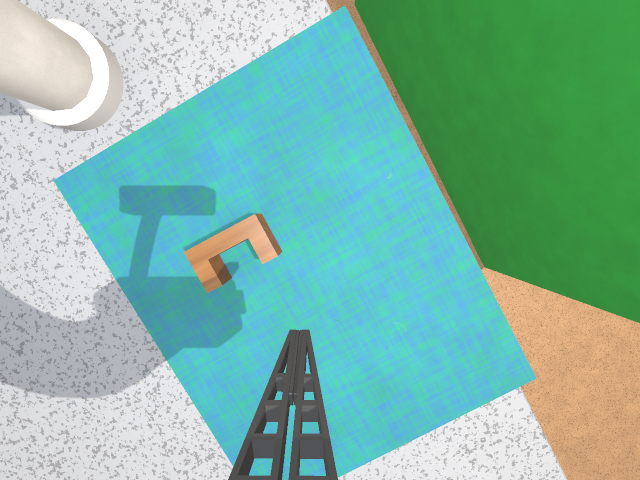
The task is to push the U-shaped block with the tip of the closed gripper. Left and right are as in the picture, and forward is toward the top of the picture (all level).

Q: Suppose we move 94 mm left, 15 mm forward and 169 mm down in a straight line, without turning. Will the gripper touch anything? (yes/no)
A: yes
